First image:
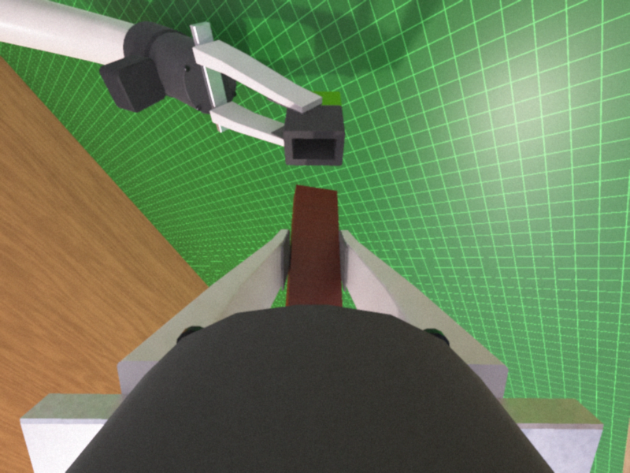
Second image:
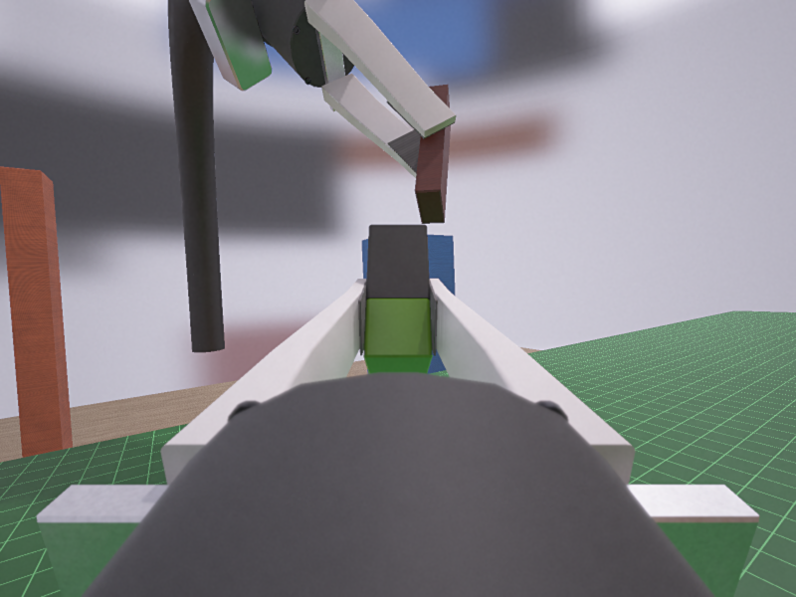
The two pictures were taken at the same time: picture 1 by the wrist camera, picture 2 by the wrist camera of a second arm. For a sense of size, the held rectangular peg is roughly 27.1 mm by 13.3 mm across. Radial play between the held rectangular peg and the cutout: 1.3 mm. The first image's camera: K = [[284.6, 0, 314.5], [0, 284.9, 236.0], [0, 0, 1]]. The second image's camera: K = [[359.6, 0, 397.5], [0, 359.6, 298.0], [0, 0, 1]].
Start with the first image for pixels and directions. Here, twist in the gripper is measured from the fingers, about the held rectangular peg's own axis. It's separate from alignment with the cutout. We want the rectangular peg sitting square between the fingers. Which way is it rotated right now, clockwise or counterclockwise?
Right now it's rotated clockwise, by 11°.

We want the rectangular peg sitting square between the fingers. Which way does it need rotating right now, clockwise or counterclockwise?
It needs rotating counterclockwise, by 11°.

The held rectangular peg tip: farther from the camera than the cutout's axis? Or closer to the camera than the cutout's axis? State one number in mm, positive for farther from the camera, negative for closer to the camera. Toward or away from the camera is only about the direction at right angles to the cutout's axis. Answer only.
17.3

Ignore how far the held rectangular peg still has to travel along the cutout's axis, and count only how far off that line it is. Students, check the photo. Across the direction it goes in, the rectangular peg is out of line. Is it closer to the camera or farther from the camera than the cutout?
Farther

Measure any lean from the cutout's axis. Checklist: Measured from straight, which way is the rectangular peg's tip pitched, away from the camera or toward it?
The tip is pitched 6° toward the camera.

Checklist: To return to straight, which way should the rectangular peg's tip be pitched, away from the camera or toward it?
The tip should be pitched 6° away from the camera.

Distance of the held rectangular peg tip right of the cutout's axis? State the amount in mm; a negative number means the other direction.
1.1

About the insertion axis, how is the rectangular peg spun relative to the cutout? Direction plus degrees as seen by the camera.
CW 11°

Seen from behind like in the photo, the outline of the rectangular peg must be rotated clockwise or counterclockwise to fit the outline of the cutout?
counterclockwise
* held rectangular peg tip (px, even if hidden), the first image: (315, 193)
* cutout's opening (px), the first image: (314, 149)
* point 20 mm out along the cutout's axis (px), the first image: (313, 166)
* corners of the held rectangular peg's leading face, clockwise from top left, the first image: (297, 184), (335, 190), (331, 202), (294, 196)
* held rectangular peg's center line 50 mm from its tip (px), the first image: (314, 258)
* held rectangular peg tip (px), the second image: (430, 208)
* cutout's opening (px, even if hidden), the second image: (397, 248)
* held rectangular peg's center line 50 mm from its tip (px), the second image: (436, 141)
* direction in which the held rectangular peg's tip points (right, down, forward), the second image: [-0.11, 0.90, -0.42]
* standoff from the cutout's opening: 25.7 mm
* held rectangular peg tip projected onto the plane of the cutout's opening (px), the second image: (432, 249)
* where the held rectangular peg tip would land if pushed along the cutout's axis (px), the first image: (315, 170)
